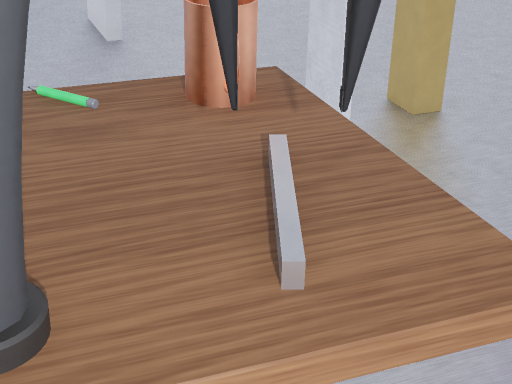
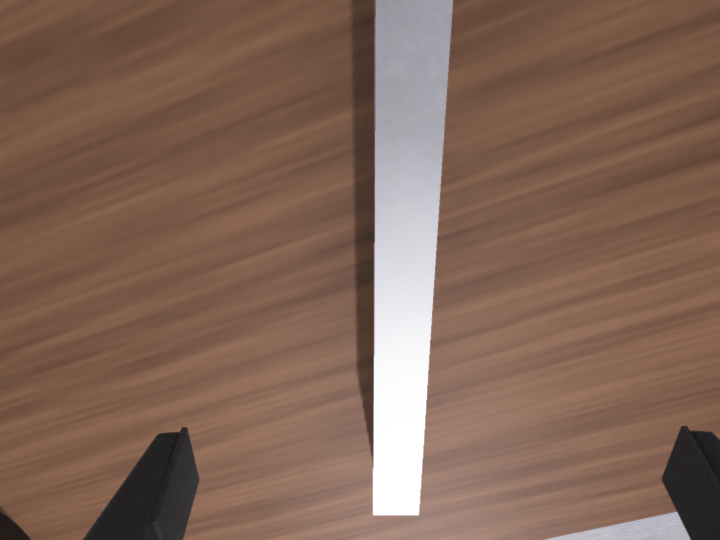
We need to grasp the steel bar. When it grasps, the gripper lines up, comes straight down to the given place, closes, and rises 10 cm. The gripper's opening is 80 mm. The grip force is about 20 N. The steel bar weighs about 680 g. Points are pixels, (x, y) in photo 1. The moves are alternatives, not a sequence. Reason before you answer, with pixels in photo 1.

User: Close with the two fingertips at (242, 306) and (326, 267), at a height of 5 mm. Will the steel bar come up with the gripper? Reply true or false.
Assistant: Way in: clear.
The fingers overlap it by 18 mm from their tips.
They meet a corner or a slope.
That's too steep for friction to hold.
Answer: false

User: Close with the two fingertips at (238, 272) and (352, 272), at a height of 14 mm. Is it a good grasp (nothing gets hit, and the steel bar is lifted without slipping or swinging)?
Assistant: Way in: clear.
The fingers overlap it by 9 mm from their tips.
Width at the pads: 16 mm
Once gripped, the pads press on it head-on.
Weight: about 680 g
Center of mass: (284, 200), 113 mm horizontally from the middle of where it's gripped
That's more twist than the pads can resist.
Answer: No
